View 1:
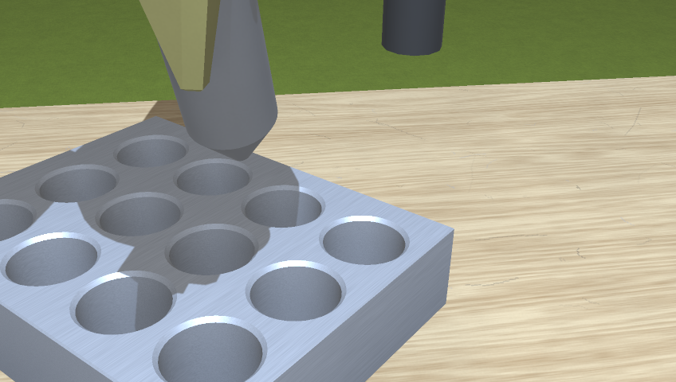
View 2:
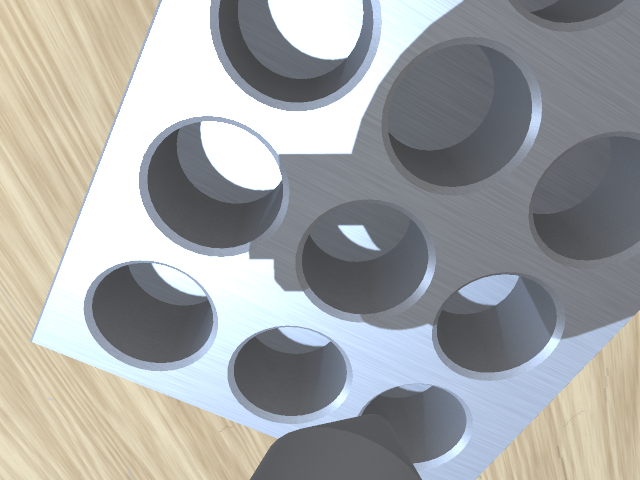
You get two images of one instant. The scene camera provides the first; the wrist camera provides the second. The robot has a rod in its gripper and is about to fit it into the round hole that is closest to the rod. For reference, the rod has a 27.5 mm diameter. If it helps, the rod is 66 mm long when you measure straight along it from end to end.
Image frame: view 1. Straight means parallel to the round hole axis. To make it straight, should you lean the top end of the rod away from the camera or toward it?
away

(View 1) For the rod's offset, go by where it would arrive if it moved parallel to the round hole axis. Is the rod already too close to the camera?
Yes

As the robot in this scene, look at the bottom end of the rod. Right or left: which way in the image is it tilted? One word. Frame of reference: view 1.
right

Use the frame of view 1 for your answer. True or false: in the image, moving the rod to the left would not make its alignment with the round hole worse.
True

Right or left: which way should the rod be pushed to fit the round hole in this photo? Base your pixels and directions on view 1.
It should be pushed to the left.

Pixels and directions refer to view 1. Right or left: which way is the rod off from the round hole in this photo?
It's off to the right.
